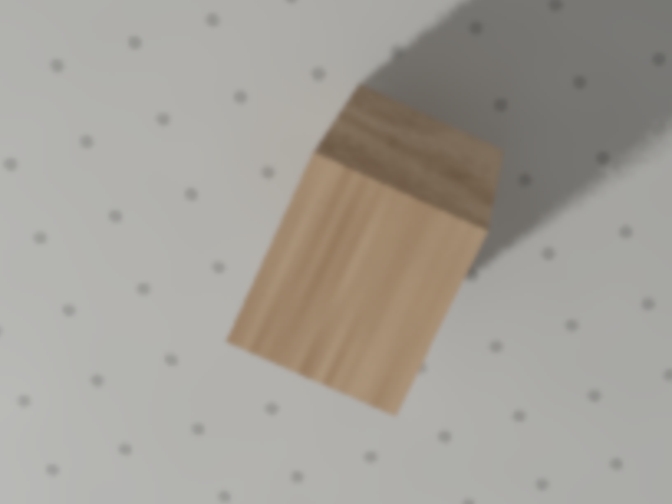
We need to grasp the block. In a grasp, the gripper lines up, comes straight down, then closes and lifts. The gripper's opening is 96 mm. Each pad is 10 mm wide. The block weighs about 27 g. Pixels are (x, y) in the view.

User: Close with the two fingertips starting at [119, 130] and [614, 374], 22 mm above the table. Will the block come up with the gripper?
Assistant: Yes.
